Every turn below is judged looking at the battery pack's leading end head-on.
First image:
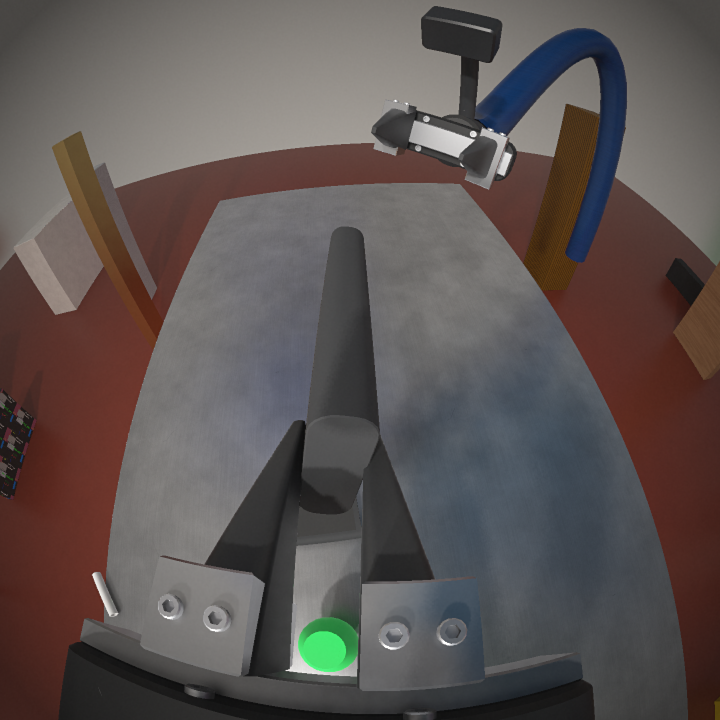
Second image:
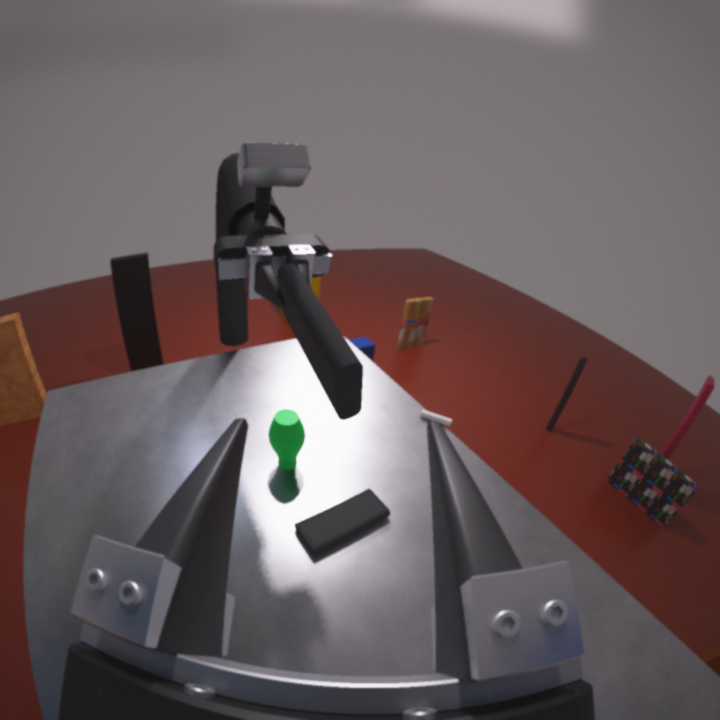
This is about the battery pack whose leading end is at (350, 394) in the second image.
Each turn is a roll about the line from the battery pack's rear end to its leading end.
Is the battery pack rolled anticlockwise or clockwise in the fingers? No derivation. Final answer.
Anticlockwise
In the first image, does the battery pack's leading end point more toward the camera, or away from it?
Away
